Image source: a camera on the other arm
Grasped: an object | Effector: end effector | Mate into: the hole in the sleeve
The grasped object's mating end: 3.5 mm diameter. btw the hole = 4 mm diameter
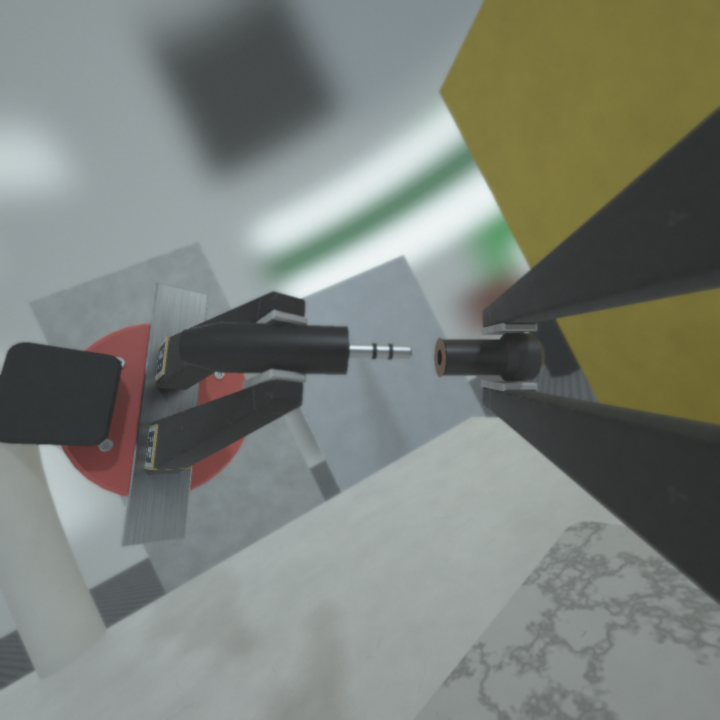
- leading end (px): [410, 352]
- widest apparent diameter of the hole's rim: 16 px
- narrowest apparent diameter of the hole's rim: 5 px
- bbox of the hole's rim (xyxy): [437, 349, 442, 365]
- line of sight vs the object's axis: 74°
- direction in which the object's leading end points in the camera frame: [0.99, 0.02, 0.14]
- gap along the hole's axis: 9 mm
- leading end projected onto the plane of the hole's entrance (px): [451, 352]
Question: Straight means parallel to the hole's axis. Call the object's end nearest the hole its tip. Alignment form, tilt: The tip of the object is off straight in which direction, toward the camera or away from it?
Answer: The tip is off straight by 4° away from the camera.
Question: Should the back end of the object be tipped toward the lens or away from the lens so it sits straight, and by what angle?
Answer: Away from the lens, 4°
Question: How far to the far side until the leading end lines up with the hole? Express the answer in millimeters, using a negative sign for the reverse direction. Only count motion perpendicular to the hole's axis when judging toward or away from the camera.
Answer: 9
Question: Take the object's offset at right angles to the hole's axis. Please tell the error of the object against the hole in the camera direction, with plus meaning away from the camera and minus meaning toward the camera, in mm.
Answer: -9 mm
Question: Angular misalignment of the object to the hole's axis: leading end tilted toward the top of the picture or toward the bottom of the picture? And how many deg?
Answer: down, 2°
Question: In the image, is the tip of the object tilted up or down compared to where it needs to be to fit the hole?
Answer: down
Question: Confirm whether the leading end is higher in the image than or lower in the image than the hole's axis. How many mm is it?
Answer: higher, 1 mm
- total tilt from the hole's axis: 4°
